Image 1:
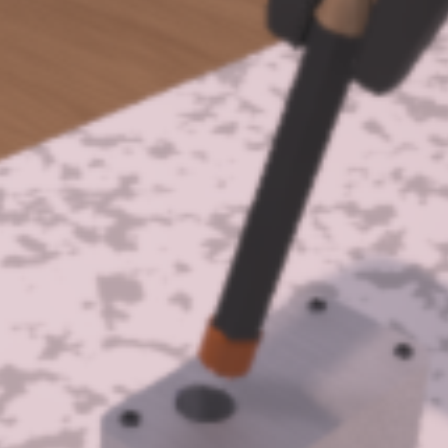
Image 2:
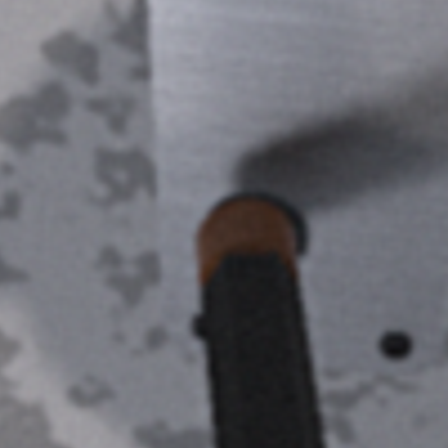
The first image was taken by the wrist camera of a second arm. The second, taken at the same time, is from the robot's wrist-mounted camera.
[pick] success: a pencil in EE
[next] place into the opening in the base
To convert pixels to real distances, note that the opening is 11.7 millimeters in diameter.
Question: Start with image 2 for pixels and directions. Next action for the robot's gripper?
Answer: Swing the pencil's back end 11.6° to the left and 5.8° further from the camera, pivoting on its leading end. Shift the pencil 1.5 mm to the right and 5.1 mm further from the camera. Then slide it straight in.
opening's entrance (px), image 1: [205, 402]
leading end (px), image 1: [223, 361]
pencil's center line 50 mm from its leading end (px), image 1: [296, 153]
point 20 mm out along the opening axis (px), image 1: [211, 315]
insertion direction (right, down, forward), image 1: [-0.06, 0.91, 0.41]
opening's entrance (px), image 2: [257, 235]
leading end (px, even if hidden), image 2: [243, 235]
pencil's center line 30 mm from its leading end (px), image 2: [266, 414]
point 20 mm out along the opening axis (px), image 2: [231, 353]
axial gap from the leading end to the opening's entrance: 6.6 mm
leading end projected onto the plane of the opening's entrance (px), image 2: [251, 198]
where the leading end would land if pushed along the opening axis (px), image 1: [221, 389]
